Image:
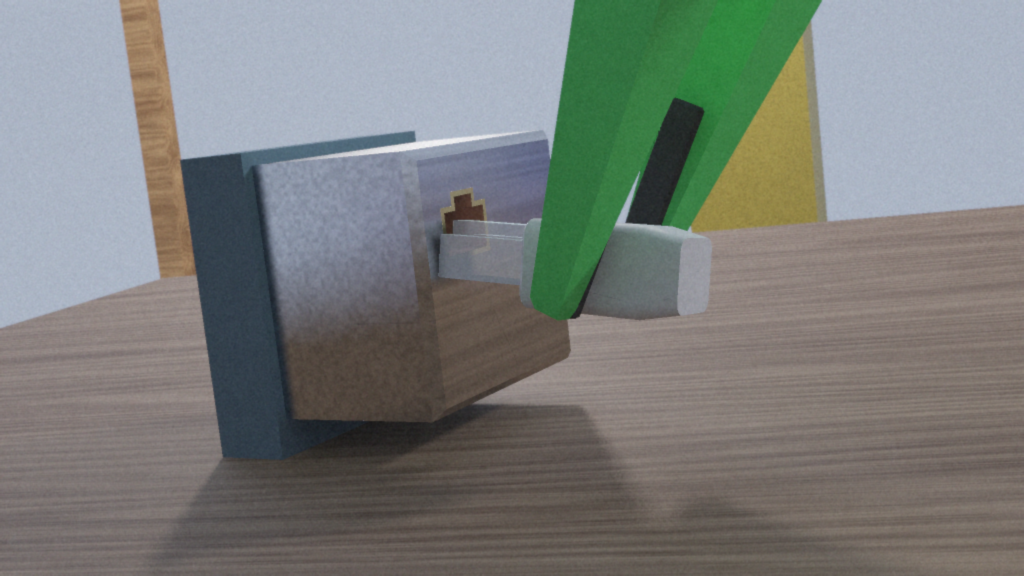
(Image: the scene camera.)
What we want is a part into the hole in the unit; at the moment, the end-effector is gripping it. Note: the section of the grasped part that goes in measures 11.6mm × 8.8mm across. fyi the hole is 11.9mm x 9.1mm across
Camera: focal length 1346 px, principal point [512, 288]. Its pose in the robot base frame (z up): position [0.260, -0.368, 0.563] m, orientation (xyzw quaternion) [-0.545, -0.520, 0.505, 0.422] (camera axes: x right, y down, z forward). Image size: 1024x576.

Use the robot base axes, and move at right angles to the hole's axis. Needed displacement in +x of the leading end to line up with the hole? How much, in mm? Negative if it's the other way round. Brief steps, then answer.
Move down in the image ≈ -3.9 mm, along [0.10, -0.05, -0.99]
Move away from the camera ≈ 3.4 mm, along [-0.89, 0.44, -0.11]
x: -3.9 × 0.1 + 3.4 × -0.89 = -3.4 mm
So: -3.4

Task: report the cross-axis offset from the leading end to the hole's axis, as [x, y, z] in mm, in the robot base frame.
[-3.4, 1.7, 3.5]

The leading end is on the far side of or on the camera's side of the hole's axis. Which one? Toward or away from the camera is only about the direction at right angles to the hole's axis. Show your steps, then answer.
Leading end at [458, 254], hole at [466, 229]
Gap along the axis ≈ 0.5 mm
Pushed straight in, it lands at [456, 254]
Its miss has a component of 11.3 px towards the camera
Scale that way ≈ 3.35 px/mm
Offset = 11.3 / 3.35 = 3.4 mm
So: Camera's side

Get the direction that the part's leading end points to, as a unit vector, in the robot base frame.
[-0.46, -0.88, 0.12]

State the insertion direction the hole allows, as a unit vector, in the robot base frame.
[-0.45, -0.90, 0.00]

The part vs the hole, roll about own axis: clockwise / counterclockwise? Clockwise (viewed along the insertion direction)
Clockwise

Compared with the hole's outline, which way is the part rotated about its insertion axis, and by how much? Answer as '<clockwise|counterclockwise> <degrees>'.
clockwise 8

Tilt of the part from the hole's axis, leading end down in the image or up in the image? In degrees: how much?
7° up

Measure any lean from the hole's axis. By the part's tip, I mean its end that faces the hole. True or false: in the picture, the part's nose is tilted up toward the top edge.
True

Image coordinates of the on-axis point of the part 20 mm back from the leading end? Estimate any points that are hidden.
[571, 265]

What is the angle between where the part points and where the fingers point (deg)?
72

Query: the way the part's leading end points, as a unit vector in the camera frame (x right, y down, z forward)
[-0.87, -0.09, 0.49]
